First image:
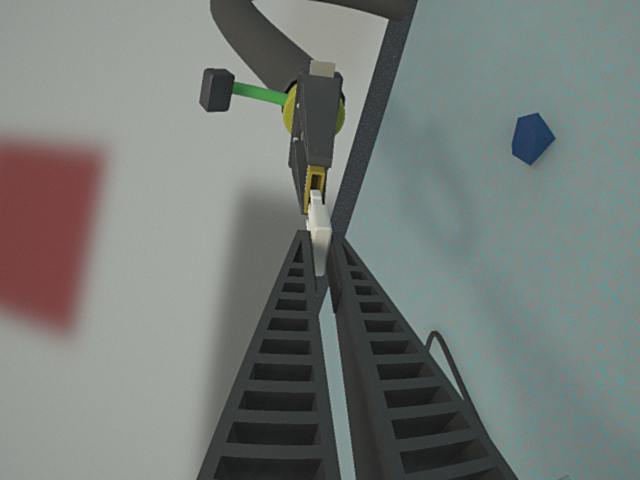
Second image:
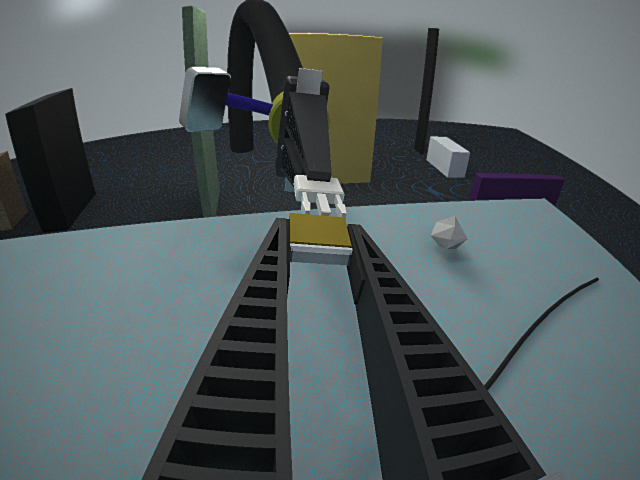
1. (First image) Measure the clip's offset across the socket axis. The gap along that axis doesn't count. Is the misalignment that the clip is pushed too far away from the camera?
Yes
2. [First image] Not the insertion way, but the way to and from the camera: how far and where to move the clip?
5.2 mm closer to the camera
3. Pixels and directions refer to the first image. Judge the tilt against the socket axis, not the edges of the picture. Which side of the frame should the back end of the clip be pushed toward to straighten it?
Left
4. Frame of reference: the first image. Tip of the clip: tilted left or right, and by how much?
Left by 3°
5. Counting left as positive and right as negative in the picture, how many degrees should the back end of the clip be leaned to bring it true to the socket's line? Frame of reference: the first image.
3°
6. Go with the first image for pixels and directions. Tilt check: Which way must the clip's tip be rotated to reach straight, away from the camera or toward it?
The tip must be rotated 2° toward the camera.
